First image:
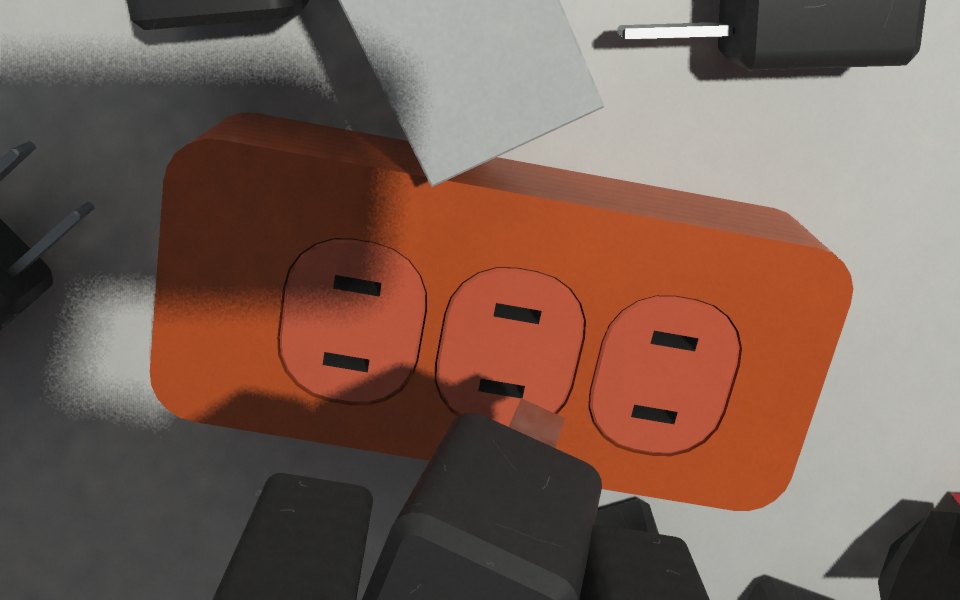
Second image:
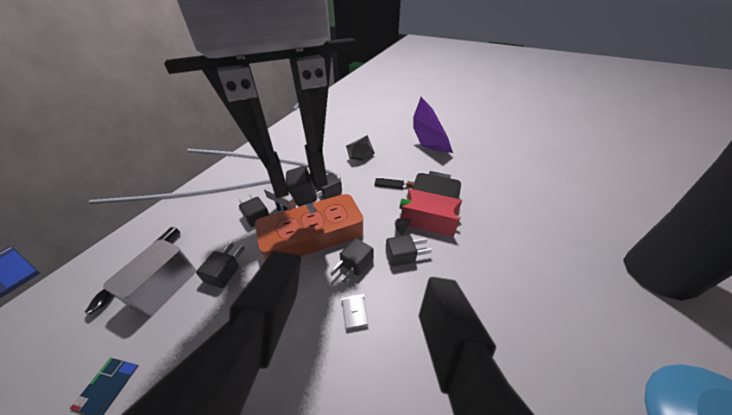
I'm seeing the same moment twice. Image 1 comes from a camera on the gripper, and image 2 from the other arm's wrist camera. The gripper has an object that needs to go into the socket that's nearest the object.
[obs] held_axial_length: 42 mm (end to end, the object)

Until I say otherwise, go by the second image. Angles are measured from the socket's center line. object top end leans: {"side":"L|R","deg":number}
{"side":"L","deg":12.2}

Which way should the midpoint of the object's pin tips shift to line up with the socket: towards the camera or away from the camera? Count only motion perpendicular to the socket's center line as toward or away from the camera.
Away

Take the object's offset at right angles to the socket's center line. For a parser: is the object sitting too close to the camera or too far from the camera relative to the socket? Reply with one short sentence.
It is too close to the camera.

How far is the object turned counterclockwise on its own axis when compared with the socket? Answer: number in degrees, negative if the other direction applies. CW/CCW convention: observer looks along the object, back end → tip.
-10.5

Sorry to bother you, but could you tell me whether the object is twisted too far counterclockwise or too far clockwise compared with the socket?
Clockwise

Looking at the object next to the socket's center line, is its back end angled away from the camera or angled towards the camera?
Towards

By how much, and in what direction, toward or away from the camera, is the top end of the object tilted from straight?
1.8° toward the camera

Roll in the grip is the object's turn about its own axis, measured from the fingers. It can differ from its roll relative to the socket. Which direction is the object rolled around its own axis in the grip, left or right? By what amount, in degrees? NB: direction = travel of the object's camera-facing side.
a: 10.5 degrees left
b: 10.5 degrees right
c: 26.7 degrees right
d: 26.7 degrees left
a
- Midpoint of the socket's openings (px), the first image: (509, 351)
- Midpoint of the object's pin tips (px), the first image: (523, 450)
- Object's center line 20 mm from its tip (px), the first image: (493, 528)
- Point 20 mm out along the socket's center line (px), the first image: (512, 411)
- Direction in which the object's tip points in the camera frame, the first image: [0.22, -0.31, 0.93]
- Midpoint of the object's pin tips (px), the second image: (313, 207)
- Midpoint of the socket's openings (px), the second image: (312, 220)
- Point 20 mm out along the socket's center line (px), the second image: (309, 206)
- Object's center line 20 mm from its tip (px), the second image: (305, 193)
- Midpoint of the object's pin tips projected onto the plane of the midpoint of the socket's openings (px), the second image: (316, 223)
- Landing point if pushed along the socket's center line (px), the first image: (518, 382)

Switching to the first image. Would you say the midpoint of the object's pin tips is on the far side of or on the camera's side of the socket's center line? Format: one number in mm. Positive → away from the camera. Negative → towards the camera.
5.3

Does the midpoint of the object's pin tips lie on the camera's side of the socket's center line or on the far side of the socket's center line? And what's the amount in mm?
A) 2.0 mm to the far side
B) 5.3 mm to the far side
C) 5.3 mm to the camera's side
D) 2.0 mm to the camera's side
B
